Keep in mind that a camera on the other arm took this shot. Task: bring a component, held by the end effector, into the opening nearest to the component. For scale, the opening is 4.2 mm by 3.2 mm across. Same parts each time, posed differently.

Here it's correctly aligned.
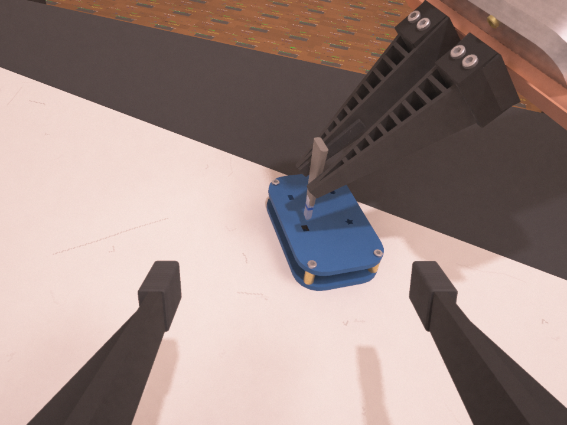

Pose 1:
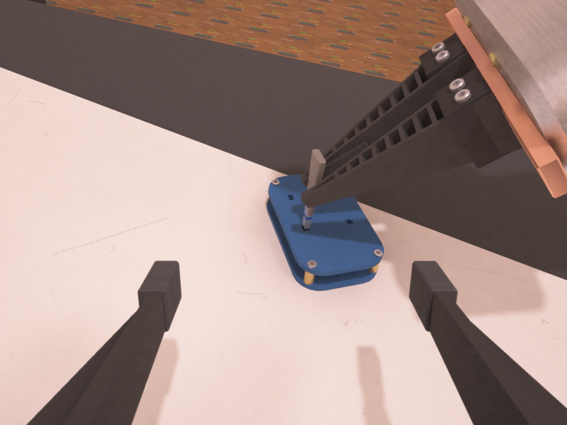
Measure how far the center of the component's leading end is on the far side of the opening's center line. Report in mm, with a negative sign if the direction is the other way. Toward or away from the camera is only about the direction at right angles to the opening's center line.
0
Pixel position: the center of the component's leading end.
[305, 227]

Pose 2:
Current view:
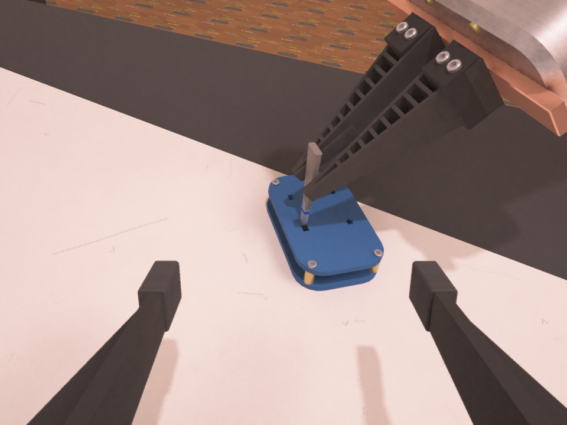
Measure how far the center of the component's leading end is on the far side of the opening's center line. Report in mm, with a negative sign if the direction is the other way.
3
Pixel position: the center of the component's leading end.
[303, 223]
